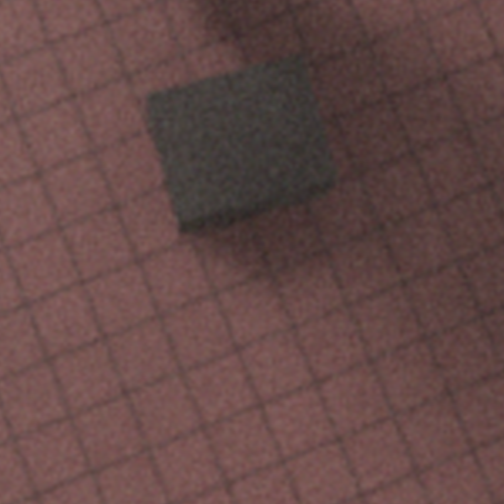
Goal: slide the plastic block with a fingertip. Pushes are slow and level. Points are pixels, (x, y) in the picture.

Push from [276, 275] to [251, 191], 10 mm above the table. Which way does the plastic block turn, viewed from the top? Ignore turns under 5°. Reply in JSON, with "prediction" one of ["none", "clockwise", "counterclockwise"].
{"prediction": "none"}
